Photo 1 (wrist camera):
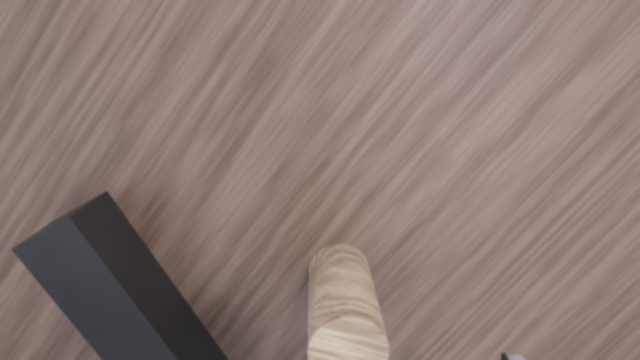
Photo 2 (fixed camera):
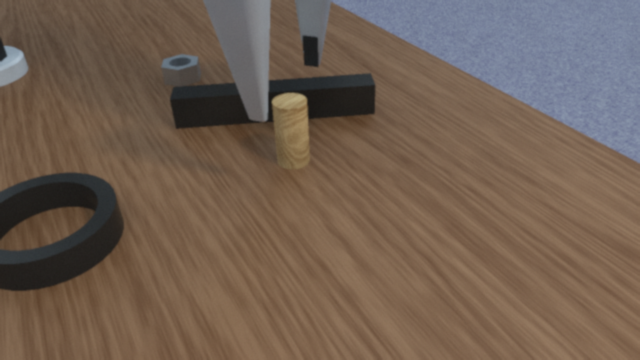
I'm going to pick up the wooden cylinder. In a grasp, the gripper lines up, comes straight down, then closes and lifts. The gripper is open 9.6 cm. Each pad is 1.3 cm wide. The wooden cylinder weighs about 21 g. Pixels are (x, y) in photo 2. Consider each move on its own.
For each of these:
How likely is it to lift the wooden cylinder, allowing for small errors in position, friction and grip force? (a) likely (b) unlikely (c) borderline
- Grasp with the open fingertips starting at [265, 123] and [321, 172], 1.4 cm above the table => a
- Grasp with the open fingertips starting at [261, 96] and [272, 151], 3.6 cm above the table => b
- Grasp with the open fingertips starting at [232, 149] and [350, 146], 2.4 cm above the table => b
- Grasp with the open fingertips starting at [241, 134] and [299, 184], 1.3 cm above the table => b
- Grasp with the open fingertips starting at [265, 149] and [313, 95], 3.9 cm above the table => a
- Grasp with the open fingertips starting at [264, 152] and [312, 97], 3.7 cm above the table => a
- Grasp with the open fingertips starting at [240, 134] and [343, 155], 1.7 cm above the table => a
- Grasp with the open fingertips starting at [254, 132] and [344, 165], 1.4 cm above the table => a
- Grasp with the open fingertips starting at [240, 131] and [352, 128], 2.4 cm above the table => a
